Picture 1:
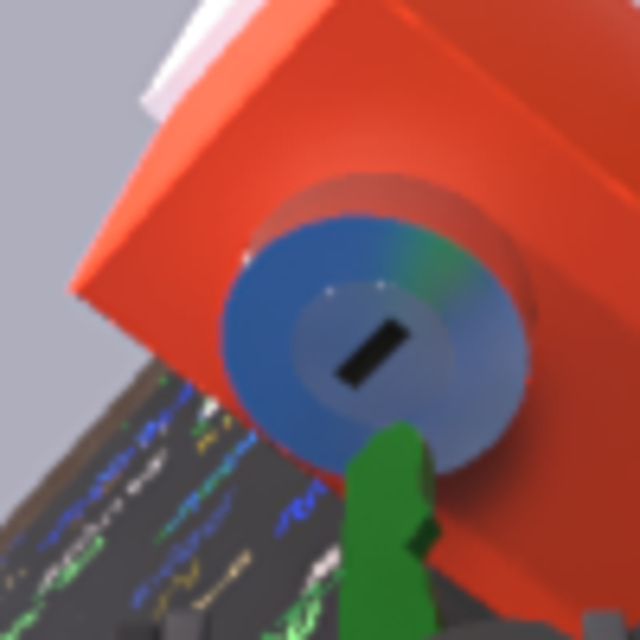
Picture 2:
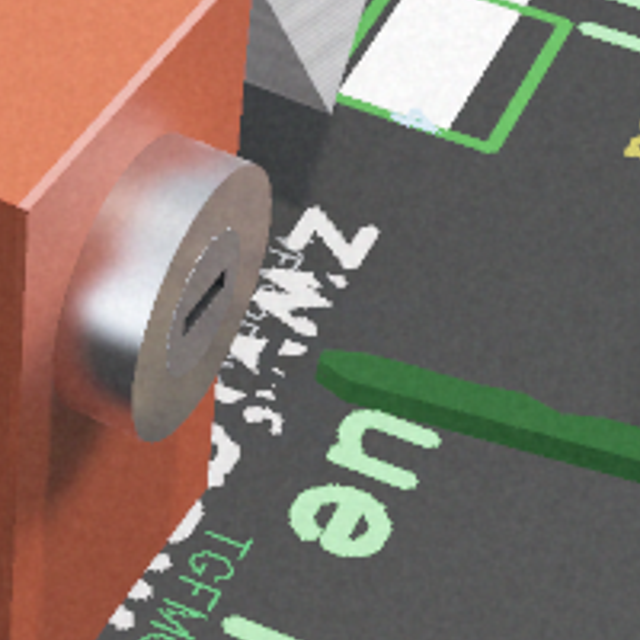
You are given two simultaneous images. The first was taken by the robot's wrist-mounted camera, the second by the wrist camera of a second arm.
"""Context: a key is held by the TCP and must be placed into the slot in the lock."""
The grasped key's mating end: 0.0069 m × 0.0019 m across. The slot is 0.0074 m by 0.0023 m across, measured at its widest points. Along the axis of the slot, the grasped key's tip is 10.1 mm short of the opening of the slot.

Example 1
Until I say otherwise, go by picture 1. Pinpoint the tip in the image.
(394, 436)

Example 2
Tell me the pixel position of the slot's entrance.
(372, 353)

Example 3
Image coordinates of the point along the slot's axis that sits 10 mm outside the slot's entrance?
(351, 423)

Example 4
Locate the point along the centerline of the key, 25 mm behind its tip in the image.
(394, 608)

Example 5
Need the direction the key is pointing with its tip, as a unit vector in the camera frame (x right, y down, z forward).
[0.00, -0.32, 0.95]

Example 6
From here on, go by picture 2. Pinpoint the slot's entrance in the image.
(203, 303)

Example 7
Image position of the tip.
(319, 364)

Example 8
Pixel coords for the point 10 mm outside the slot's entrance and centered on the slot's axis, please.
(312, 348)

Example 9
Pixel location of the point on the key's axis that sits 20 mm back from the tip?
(559, 430)

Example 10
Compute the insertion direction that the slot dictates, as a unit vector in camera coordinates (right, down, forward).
[-0.87, -0.31, 0.39]

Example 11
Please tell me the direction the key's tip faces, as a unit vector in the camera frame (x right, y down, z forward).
[-0.95, -0.23, 0.23]

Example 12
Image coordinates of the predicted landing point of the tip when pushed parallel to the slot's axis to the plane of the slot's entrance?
(209, 318)

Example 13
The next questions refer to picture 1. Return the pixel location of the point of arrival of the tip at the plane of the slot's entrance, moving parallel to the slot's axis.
(413, 364)

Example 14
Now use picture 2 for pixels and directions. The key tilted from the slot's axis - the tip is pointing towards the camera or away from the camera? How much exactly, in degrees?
Towards, 9°

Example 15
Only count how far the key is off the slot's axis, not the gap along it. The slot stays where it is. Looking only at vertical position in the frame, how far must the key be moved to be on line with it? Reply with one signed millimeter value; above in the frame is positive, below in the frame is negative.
+1.0 mm

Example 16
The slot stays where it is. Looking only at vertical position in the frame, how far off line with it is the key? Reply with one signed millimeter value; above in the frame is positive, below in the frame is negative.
-1.0 mm

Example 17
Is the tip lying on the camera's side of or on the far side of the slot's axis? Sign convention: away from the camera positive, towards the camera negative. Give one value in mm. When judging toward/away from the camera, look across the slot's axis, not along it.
+3.2

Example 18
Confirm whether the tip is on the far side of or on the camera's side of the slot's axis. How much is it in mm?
Far side, 3.2 mm

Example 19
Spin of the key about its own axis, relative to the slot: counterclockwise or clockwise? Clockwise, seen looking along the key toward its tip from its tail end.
Clockwise

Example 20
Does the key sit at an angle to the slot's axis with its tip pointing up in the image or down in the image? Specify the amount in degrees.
Down, 7°

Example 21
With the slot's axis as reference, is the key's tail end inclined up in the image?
Yes
